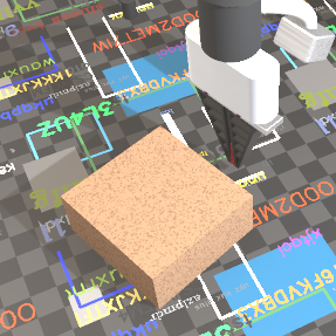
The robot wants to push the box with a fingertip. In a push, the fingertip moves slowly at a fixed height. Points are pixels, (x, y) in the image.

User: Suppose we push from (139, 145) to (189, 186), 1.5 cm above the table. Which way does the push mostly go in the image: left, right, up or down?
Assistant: right

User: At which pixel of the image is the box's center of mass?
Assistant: (159, 212)

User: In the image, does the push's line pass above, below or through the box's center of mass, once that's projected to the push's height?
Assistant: Above it

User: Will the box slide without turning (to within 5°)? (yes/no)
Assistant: no
